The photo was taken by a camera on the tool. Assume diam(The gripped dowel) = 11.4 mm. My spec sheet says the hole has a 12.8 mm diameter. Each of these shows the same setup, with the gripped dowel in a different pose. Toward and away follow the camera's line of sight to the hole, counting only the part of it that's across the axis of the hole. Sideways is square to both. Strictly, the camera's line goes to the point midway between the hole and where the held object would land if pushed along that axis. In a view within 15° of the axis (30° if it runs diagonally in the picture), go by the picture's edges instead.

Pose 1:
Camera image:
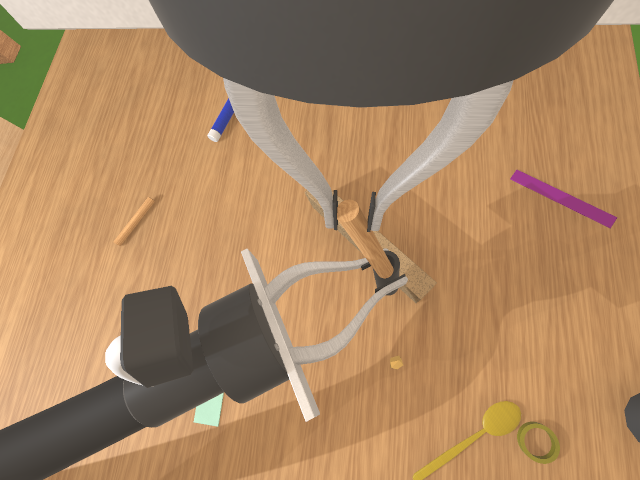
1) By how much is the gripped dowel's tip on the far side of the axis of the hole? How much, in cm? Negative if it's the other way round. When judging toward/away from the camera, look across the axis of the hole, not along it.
-0.60
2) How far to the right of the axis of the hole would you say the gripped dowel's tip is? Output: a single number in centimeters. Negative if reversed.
-0.10
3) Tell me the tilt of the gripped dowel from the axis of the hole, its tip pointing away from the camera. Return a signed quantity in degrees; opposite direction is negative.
-1

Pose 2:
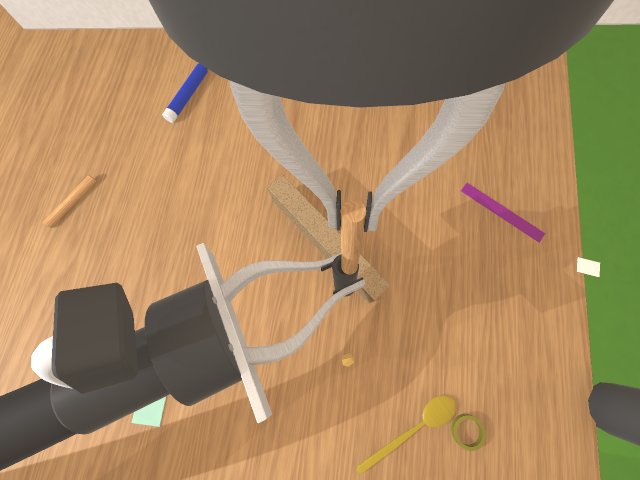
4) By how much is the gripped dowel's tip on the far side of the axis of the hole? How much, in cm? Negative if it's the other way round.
-0.07
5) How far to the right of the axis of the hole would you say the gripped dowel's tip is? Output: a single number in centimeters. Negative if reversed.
0.29
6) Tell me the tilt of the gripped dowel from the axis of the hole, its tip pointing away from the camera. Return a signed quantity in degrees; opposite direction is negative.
1

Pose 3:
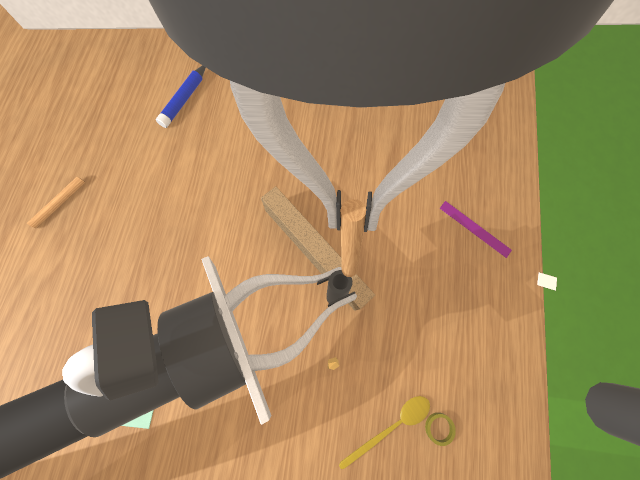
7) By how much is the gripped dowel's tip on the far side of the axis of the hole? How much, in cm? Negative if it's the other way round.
0.27
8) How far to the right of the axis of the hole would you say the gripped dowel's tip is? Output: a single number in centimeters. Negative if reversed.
0.39

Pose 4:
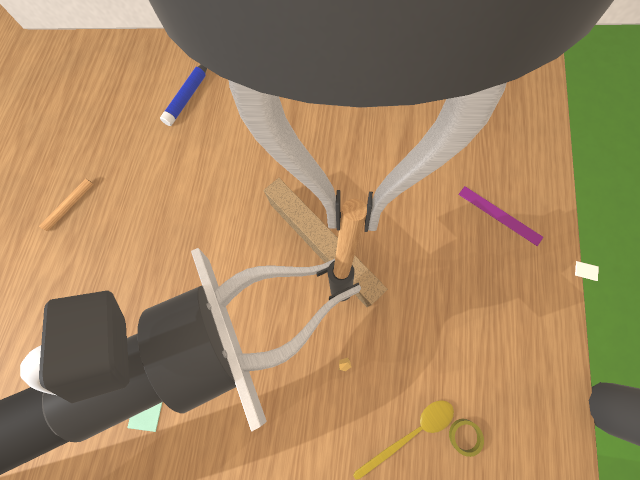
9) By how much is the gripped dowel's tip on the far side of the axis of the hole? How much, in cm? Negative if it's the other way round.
-0.01
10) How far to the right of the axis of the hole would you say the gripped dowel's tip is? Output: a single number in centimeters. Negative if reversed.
0.05
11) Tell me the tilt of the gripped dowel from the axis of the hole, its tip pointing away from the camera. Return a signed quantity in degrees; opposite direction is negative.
-1

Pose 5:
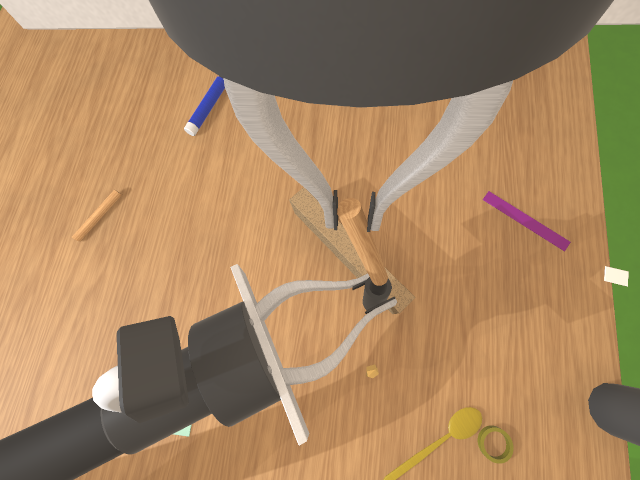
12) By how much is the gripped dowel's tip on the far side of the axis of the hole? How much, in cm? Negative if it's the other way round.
0.27
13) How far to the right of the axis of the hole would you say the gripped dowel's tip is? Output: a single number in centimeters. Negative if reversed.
-0.10
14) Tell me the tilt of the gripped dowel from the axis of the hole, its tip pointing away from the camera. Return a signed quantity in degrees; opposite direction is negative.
-2

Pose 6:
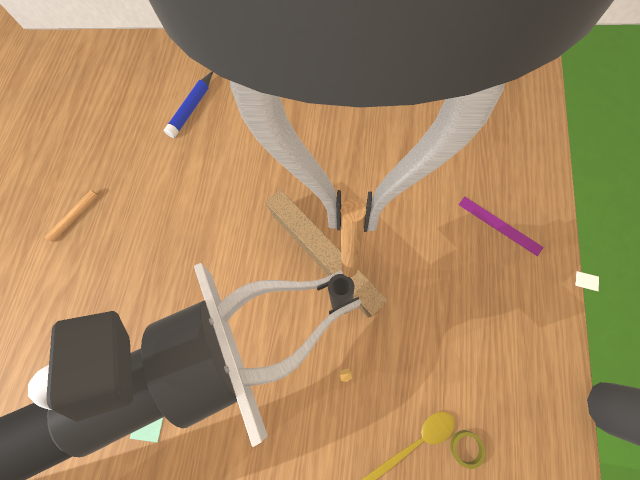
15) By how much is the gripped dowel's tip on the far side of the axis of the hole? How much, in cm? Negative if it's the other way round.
1.04
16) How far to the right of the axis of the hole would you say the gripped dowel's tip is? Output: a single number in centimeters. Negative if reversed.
0.62
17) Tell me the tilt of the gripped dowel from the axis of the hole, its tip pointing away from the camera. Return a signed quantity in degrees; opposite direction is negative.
1

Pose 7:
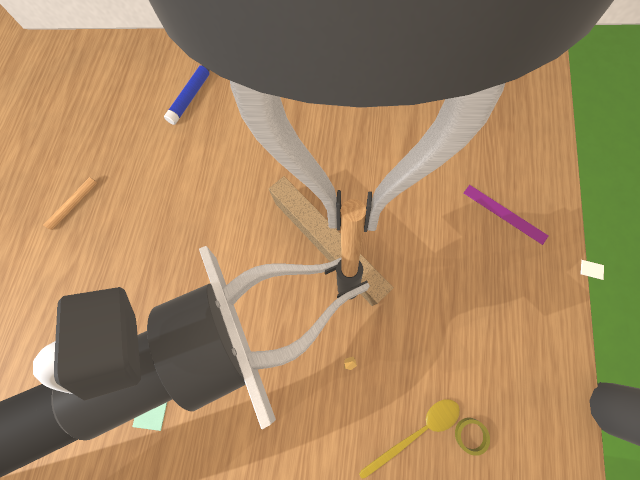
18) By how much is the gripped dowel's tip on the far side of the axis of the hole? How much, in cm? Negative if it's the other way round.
0.00
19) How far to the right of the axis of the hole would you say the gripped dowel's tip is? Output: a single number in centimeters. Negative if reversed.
0.00
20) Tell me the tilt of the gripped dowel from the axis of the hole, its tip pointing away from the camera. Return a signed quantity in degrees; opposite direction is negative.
0
